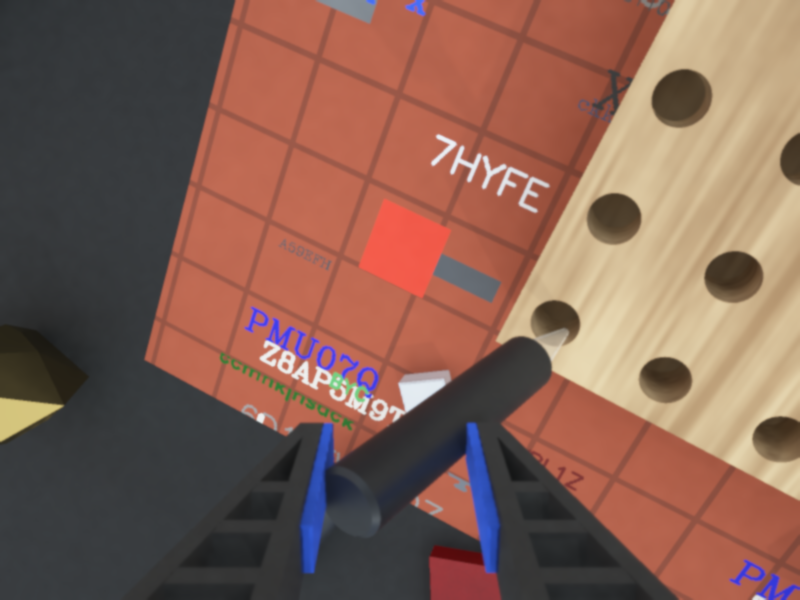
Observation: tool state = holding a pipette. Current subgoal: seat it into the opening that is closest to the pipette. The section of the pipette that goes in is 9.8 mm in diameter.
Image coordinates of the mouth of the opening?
(555, 323)
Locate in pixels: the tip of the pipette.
(565, 331)
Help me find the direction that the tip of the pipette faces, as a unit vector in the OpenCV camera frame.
[0.60, -0.30, 0.74]
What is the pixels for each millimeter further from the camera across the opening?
3.5
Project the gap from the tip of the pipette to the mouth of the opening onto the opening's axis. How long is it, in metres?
0.0030 m
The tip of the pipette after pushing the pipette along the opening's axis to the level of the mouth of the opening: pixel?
(566, 328)
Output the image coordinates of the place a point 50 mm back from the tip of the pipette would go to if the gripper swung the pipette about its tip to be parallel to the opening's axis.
(541, 416)
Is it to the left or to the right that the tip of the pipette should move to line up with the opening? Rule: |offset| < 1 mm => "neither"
left
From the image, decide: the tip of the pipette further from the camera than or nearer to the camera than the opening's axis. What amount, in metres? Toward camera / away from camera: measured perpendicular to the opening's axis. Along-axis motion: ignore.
further, 0.0003 m
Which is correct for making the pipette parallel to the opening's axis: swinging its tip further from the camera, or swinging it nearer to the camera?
further
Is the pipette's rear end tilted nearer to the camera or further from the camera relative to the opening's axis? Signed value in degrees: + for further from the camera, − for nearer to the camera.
7
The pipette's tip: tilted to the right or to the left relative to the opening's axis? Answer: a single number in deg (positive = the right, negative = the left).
18
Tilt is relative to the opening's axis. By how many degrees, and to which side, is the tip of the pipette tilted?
18° to the right
